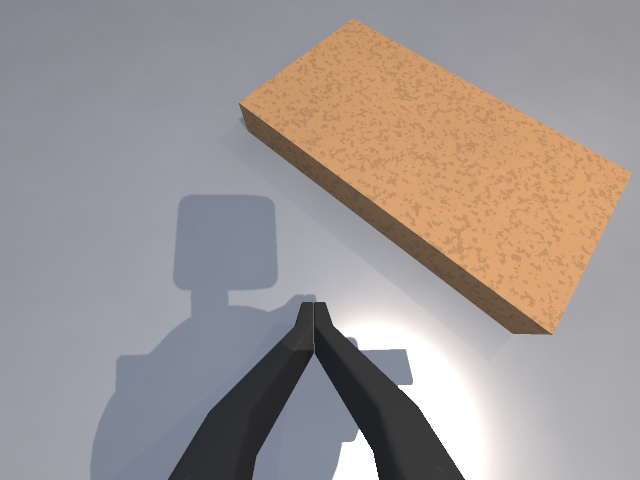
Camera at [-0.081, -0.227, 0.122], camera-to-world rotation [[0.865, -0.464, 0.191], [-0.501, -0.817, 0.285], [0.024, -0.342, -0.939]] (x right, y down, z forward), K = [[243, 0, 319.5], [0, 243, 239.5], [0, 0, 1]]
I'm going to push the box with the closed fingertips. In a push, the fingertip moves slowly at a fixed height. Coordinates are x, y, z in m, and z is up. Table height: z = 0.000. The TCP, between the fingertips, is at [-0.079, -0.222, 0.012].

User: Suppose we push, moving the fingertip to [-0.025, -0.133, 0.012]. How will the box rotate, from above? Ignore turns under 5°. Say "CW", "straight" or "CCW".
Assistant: CW
